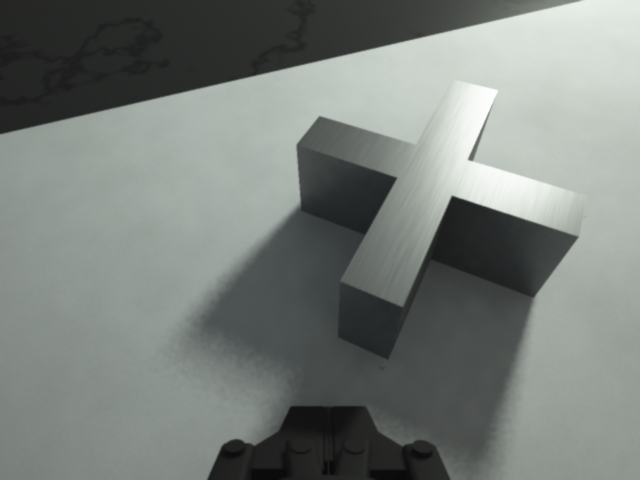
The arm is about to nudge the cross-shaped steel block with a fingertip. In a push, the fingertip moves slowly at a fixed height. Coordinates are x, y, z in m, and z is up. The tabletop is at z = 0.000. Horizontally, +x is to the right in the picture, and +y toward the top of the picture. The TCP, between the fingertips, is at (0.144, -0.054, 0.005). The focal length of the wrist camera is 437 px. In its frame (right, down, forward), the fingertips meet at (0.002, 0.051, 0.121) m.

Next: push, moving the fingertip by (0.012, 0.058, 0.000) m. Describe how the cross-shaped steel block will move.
It slides, and turns clockwise by about 10° (seen from above).
